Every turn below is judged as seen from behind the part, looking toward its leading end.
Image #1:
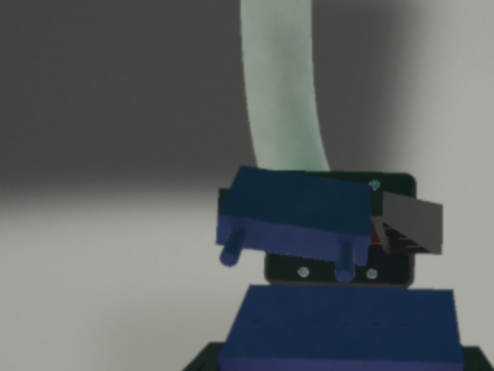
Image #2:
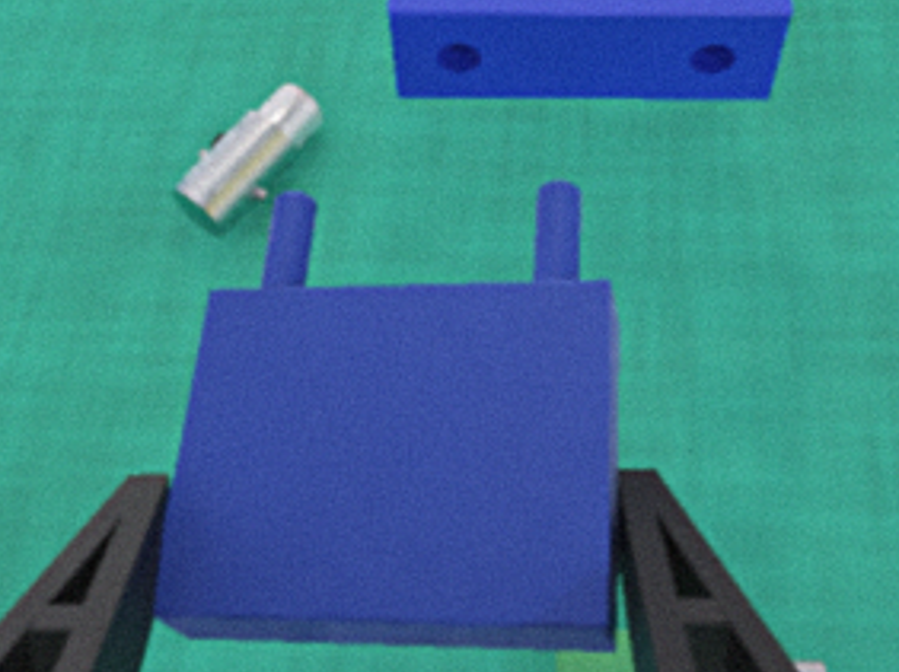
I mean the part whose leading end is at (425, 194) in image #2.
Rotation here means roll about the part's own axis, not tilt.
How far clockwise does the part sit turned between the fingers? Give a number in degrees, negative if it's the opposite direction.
-10

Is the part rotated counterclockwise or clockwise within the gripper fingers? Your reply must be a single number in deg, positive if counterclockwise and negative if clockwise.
10
